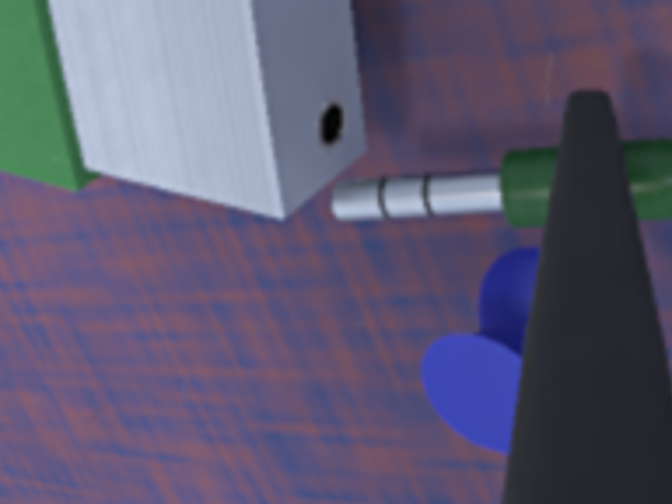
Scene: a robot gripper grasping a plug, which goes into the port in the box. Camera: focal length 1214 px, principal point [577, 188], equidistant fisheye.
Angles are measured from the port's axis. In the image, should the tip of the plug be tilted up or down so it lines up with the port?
up
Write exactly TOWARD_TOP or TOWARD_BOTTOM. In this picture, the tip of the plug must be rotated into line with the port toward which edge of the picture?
TOWARD_TOP
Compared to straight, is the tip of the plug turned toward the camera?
Yes
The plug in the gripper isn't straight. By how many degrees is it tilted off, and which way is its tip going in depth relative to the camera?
2°, tip toward the camera
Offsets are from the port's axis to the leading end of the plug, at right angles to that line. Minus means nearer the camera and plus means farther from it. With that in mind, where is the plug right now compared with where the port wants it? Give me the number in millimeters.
+3 mm
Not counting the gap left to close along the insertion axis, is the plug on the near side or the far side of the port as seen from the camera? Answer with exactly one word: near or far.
far
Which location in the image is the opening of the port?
[331, 123]
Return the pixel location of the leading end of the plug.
[336, 201]
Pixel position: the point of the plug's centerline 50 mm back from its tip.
[645, 179]
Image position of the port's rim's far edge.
[342, 126]
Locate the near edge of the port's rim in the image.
[320, 120]
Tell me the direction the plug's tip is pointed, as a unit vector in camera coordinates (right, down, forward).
[-0.95, 0.06, 0.32]
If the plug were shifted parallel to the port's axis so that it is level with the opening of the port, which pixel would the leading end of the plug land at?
[327, 199]
